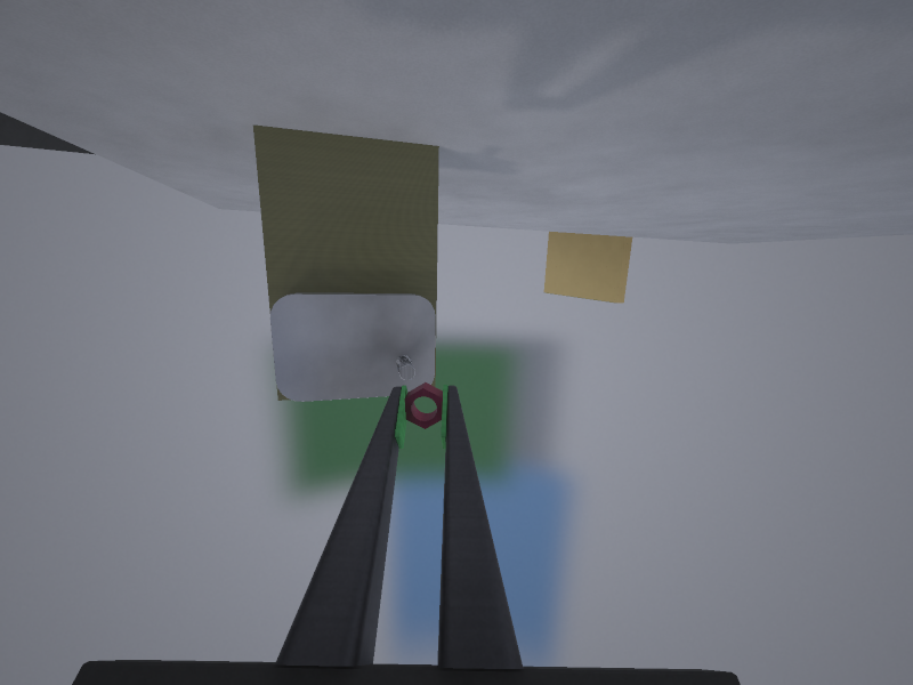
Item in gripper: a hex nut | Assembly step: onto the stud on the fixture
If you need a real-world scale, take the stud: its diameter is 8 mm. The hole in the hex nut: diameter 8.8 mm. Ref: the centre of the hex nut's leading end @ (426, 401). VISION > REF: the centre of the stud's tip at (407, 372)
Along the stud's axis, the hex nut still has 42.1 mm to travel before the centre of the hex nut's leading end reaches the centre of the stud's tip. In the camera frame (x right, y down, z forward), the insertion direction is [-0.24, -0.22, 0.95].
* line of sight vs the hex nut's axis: 22°
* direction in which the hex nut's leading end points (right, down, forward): [0.03, -0.20, 0.98]
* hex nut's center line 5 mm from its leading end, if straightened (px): (428, 407)
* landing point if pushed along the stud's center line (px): (412, 367)

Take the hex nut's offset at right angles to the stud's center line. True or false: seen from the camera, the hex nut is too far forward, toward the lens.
True

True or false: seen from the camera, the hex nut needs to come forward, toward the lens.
False

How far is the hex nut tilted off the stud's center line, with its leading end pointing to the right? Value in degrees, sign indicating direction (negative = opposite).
15

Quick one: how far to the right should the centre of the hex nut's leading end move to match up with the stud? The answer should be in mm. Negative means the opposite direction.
-3

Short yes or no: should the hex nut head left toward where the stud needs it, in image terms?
Yes

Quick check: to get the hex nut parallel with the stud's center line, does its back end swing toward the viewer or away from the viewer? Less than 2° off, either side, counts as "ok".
away

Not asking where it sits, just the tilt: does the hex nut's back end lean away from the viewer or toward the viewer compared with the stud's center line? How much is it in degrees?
toward, 6°
